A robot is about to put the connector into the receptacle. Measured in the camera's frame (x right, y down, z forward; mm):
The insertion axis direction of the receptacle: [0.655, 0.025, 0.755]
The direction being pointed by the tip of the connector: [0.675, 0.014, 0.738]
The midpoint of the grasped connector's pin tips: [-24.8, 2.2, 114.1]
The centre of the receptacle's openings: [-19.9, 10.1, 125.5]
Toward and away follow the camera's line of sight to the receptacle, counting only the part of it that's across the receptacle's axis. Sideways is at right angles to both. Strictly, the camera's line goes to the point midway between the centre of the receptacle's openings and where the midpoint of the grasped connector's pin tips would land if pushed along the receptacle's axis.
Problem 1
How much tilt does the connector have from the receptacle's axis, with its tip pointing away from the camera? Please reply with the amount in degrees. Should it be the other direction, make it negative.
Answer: -2

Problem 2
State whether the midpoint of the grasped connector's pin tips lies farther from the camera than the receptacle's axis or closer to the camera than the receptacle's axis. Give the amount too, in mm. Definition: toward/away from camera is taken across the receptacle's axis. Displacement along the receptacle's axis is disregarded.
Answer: closer, 4.1 mm

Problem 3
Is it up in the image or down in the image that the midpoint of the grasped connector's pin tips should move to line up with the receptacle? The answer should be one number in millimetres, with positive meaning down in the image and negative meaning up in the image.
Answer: 7.5

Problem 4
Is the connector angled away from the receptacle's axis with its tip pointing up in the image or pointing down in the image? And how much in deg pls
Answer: up, 1°
